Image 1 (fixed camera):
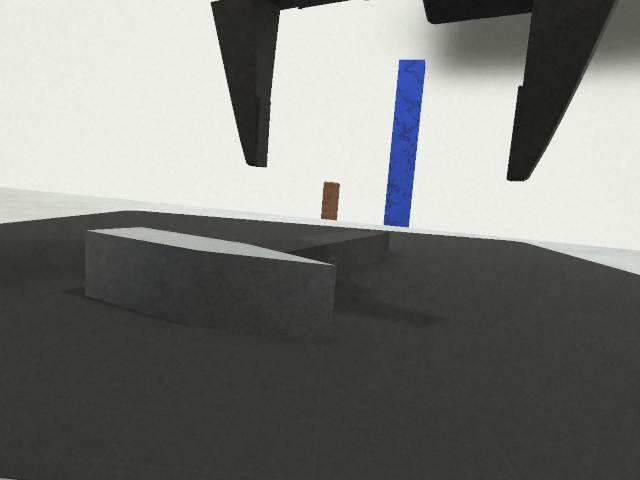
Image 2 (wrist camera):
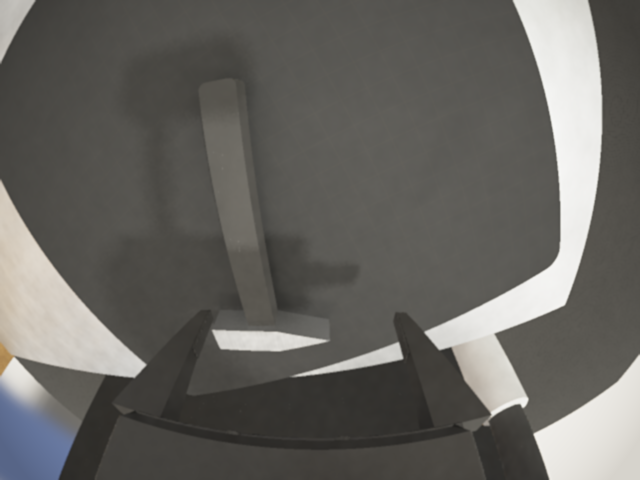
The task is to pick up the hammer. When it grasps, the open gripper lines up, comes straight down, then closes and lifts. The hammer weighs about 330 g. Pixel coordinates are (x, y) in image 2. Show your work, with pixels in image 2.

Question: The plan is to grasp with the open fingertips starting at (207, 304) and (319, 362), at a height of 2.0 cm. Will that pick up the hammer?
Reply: Way in: clear.
The fingers overlap it by 0.3 cm from their tips.
Width at the pads: 3.8 cm
Once gripped, the pads press on it about 10° from head-on.
Weight: about 330 g
Center of mass: (259, 321), 1.2 cm horizontally from the middle of where it's gripped
The pads can hold that.
Answer: Yes.
